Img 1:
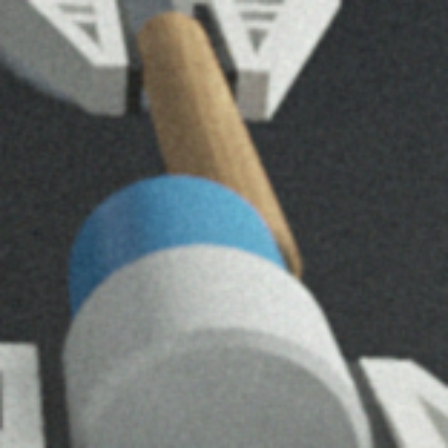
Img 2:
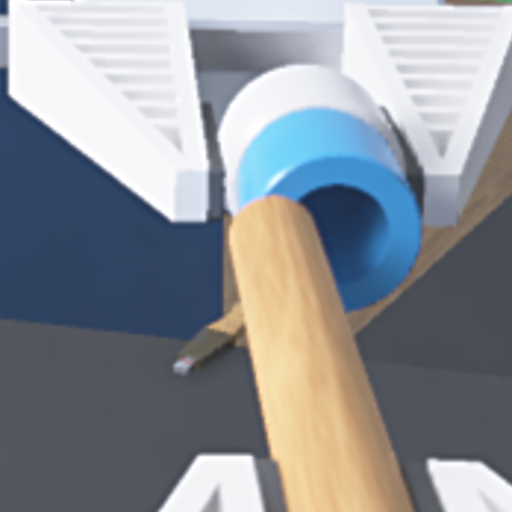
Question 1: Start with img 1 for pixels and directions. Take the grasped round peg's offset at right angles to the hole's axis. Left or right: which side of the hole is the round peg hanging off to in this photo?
right
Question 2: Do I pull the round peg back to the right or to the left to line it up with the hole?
left
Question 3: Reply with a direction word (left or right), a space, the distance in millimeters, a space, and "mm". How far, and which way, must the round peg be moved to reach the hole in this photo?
left 7.4 mm
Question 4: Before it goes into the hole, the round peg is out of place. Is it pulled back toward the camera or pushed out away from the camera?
Pushed out
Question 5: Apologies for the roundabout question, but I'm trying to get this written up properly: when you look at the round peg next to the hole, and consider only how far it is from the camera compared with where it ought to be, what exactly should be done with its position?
Move it closer to the camera
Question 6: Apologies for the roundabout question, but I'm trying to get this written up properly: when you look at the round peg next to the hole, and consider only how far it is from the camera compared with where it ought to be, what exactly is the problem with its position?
It's too far from the camera
